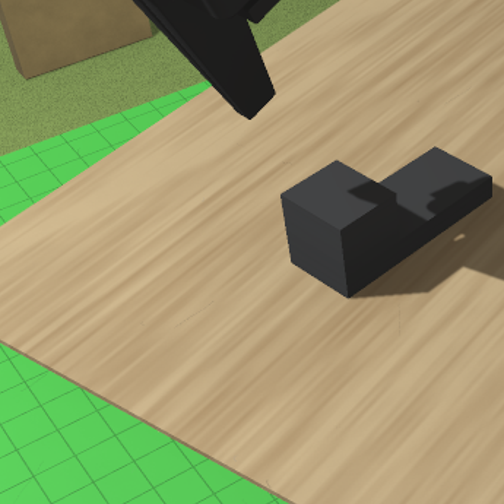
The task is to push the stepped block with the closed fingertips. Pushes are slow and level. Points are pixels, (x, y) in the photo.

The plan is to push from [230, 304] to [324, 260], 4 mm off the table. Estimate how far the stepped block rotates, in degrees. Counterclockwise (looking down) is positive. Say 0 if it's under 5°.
0
